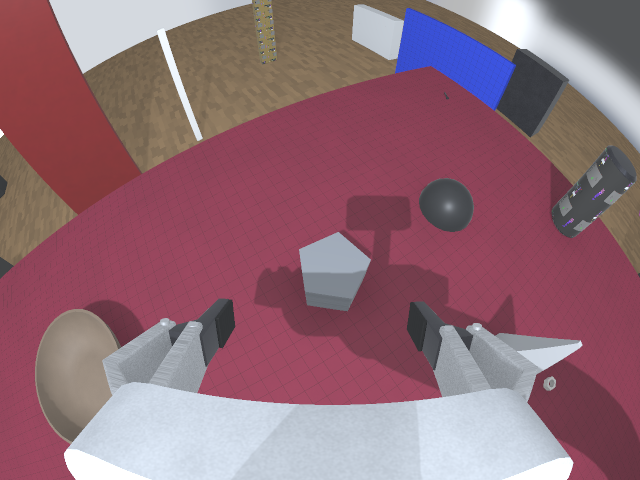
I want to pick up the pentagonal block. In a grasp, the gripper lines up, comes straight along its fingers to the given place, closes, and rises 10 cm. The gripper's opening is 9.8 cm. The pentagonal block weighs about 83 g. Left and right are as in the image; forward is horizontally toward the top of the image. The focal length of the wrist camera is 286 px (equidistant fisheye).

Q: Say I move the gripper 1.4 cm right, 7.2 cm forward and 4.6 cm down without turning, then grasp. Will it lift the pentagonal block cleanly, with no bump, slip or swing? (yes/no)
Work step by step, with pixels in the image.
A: Open fingertips: (277, 239) and (398, 241)
Their height above the table: 4.9 cm
Way in: clear.
Between the pads: nothing. They close 0.5 cm short of it.
Answer: no
